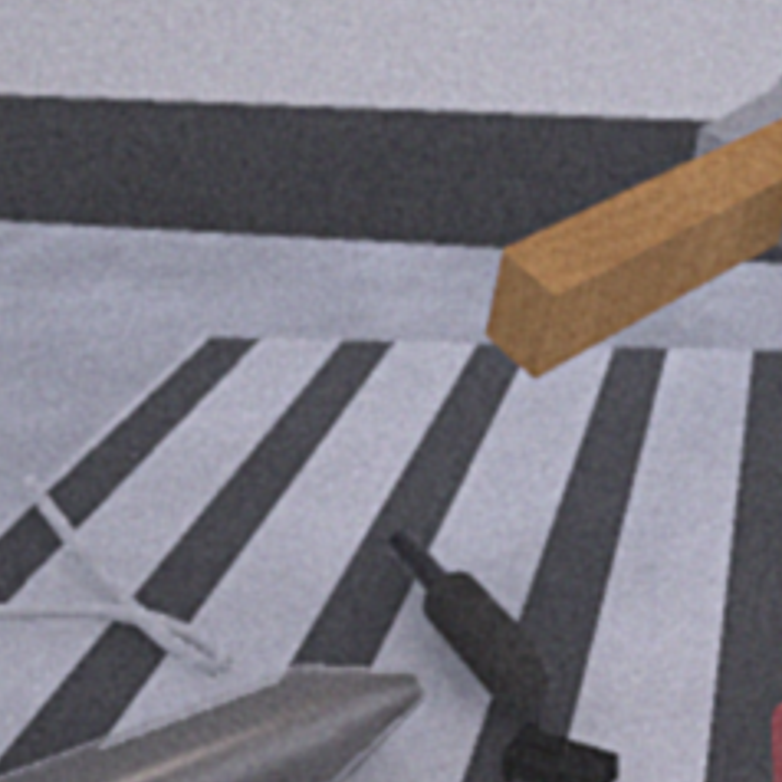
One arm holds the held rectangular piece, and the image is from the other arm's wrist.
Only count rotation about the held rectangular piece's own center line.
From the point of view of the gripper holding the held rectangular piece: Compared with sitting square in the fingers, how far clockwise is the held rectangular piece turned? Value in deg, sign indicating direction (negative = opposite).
-9
